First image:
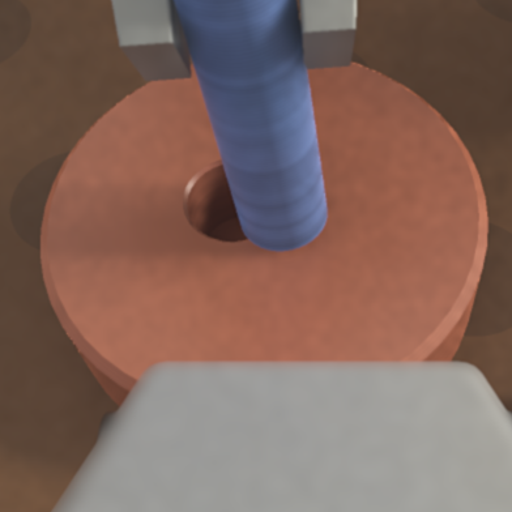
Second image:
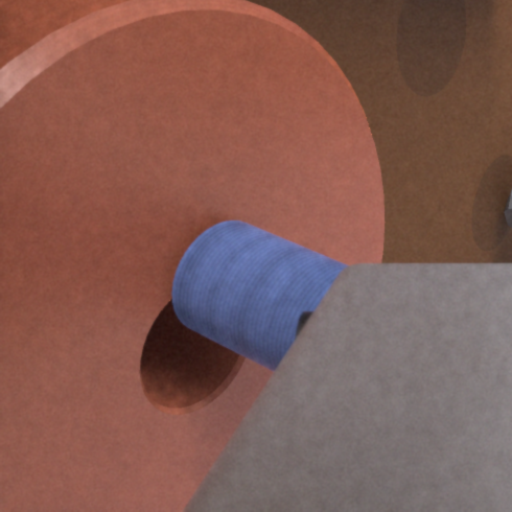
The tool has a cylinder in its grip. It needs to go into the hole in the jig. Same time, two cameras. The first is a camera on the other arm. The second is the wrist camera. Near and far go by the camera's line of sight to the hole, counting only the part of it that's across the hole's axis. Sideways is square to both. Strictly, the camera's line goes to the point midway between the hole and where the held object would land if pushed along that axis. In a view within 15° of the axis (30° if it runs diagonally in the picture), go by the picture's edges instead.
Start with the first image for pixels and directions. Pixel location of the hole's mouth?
(235,198)

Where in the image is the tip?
(283,214)

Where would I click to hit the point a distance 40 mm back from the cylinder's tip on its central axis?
(240,19)

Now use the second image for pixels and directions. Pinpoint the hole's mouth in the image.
(200,346)

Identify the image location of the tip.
(221,276)

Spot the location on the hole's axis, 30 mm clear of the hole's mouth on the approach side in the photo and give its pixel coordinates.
(397,429)

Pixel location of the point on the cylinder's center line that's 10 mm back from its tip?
(280,304)

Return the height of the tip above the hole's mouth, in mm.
0.7 mm

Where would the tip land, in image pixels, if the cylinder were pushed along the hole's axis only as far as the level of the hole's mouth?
(217,274)

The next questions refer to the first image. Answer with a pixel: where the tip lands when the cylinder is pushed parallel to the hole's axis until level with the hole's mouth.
(283,217)

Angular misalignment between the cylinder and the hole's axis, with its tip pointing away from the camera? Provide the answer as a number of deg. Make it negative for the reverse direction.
-2

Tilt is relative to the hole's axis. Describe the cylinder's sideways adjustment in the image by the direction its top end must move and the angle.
Right, 3°

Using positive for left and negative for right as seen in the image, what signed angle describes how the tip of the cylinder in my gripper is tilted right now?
-3°

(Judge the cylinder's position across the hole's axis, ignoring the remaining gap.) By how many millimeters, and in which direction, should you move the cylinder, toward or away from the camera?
5.2 mm away from the camera

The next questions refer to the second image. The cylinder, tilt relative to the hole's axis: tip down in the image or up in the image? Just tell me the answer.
up

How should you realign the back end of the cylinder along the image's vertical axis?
Tilt it up
